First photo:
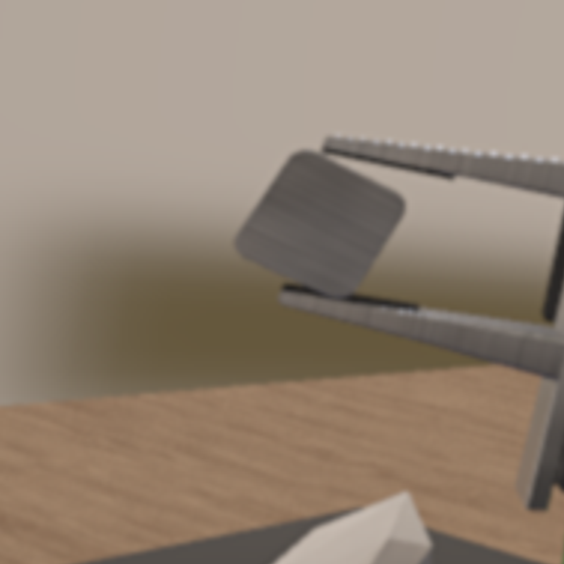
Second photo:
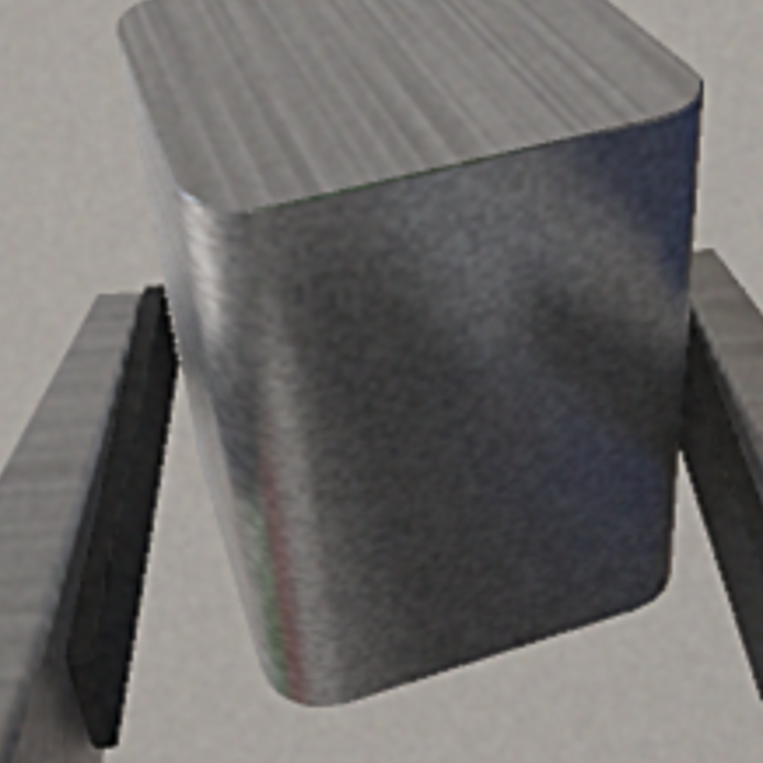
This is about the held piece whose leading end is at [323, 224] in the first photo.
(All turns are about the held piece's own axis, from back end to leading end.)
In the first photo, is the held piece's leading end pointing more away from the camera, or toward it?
toward
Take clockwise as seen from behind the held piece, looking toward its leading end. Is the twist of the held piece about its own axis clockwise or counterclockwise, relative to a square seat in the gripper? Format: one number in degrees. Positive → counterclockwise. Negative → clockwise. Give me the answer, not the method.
16.3
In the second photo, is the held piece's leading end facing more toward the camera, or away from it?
away
